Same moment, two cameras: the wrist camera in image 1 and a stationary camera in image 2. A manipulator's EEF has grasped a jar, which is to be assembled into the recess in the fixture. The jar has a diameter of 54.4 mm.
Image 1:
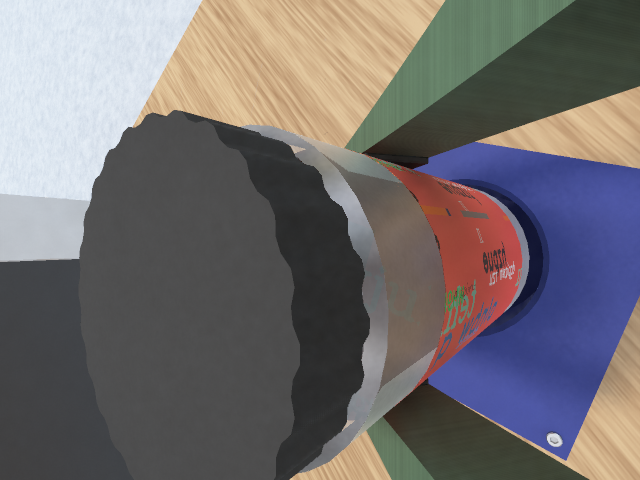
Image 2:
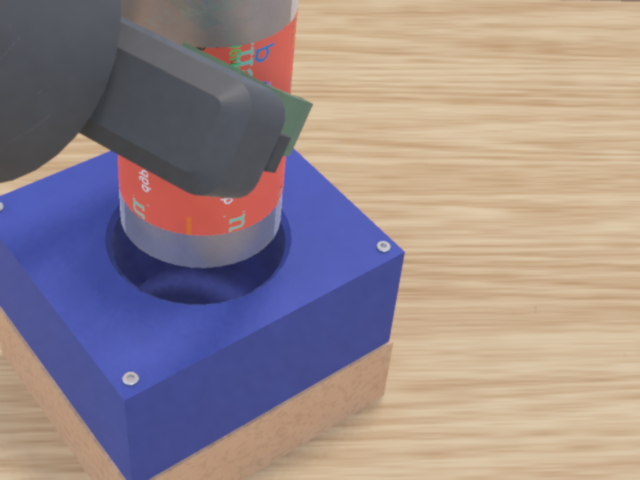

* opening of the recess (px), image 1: (456, 258)
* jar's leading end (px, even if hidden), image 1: (450, 256)
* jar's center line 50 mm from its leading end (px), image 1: (391, 267)
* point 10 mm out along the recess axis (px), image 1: (449, 259)
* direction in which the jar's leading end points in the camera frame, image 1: [0.62, -0.03, 0.79]
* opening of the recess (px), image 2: (199, 235)
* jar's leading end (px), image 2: (201, 217)
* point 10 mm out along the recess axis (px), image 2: (198, 214)
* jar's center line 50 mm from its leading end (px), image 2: (203, 96)
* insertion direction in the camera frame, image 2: [-0.07, 0.70, 0.71]
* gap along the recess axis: 9.2 mm
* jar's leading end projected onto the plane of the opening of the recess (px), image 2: (201, 236)
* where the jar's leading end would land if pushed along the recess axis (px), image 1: (456, 255)

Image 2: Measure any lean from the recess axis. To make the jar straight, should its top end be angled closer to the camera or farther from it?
It should be angled closer to the camera.

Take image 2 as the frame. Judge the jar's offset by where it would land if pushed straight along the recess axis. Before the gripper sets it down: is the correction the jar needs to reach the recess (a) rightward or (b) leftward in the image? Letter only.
b

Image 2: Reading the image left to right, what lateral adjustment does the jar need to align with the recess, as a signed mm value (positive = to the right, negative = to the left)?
-0.7 mm

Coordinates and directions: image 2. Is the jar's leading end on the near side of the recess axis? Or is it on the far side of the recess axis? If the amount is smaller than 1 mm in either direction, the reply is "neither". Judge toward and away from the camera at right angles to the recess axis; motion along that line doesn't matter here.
neither

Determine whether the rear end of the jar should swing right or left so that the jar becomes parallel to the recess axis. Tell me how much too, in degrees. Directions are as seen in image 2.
left, 1°

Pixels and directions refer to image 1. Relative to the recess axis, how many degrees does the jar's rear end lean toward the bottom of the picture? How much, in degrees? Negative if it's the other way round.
1

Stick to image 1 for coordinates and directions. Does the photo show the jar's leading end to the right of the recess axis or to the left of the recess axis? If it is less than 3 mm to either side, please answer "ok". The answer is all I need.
ok
